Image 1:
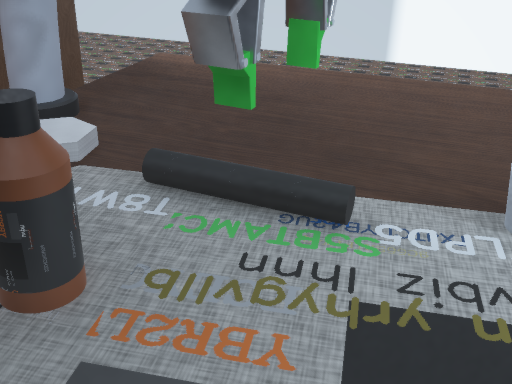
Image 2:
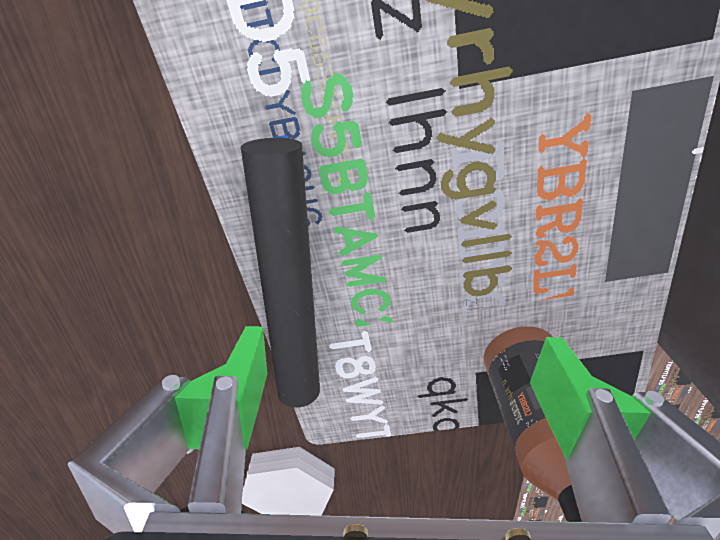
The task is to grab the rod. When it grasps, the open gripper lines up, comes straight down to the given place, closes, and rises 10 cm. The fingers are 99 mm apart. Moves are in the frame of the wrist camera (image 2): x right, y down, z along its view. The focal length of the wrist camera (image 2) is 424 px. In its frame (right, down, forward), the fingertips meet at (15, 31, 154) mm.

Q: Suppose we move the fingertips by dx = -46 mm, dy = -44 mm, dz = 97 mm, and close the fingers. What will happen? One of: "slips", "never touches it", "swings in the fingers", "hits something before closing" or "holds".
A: holds

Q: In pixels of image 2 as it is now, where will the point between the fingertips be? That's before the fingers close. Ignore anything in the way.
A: (308, 248)
